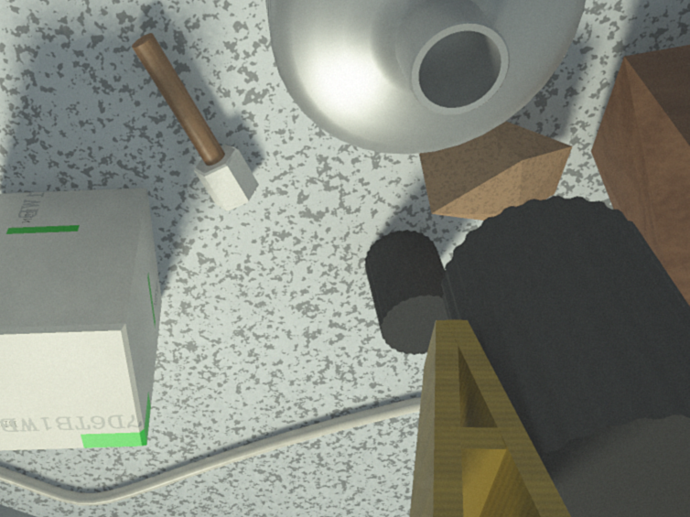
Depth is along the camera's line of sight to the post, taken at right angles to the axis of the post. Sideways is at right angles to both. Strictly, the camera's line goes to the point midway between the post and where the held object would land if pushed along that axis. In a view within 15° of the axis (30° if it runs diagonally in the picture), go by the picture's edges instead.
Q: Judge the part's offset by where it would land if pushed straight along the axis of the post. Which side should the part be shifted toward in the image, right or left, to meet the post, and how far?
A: Right, 3.7 mm
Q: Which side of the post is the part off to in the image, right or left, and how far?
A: Left, 3.7 mm
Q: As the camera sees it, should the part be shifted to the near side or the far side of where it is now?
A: the near side
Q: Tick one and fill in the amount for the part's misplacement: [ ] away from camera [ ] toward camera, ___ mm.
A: Away from camera, 5.4 mm
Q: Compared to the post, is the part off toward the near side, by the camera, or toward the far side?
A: Toward the far side, 5.4 mm.
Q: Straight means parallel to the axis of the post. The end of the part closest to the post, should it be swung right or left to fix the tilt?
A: It should be swung left.
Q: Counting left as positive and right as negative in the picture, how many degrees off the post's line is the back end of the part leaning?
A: 2.7°
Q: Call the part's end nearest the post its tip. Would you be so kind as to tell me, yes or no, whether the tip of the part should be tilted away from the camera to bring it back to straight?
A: No
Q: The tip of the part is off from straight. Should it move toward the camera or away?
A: toward
